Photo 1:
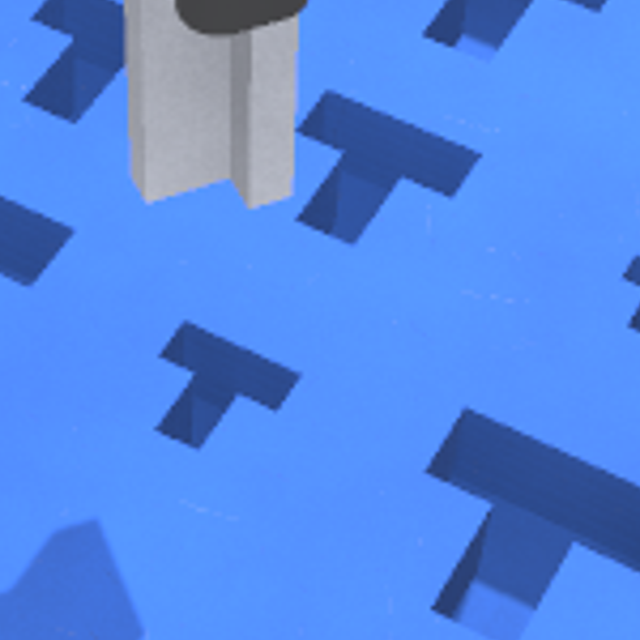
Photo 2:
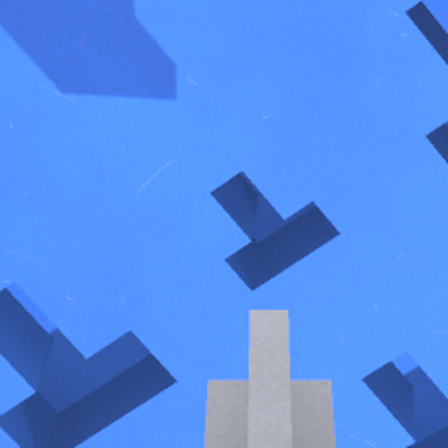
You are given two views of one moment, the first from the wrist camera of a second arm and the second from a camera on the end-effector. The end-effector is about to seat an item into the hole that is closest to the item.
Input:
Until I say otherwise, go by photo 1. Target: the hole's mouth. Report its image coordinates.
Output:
[210, 393]
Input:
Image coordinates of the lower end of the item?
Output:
[201, 174]
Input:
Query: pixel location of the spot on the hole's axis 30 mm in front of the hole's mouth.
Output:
[219, 248]
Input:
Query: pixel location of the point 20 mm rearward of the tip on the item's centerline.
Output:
[201, 53]
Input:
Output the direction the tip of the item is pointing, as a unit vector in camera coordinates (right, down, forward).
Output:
[0.03, 0.69, 0.73]
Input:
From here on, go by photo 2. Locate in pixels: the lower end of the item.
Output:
[269, 360]
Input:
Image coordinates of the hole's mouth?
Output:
[261, 222]
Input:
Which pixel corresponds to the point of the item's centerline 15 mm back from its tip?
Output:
[269, 427]
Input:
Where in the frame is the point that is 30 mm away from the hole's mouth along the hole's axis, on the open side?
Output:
[247, 325]
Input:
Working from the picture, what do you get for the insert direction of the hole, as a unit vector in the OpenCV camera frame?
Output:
[0.08, -0.34, 0.94]
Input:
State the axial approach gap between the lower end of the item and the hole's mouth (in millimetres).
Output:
40 mm
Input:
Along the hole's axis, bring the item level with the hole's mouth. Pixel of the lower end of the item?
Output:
[284, 216]
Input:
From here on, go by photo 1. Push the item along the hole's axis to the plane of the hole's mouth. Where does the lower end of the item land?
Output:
[191, 375]
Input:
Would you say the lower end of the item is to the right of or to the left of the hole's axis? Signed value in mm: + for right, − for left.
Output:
-3
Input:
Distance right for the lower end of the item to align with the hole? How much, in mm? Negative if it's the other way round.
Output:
3
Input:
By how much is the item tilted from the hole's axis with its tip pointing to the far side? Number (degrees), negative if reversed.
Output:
-3
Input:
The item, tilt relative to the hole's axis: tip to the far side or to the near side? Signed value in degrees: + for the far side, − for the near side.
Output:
-3
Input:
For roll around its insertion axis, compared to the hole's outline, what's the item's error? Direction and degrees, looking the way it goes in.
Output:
Clockwise 38°
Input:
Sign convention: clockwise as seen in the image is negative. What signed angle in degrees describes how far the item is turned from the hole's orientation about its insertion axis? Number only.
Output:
-38
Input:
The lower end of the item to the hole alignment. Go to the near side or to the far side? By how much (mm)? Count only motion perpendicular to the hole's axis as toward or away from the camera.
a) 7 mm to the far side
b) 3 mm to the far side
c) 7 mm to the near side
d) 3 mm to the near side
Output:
d
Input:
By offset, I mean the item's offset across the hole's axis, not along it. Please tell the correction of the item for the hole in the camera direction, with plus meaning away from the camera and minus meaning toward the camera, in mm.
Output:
-3 mm
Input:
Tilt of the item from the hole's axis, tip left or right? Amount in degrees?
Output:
Right, 2°
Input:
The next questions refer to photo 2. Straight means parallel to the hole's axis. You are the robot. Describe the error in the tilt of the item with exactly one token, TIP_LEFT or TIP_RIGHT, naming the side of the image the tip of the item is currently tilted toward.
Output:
TIP_LEFT
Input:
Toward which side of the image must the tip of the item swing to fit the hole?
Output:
Right
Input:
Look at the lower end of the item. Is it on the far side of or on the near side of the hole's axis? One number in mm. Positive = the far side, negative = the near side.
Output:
-2
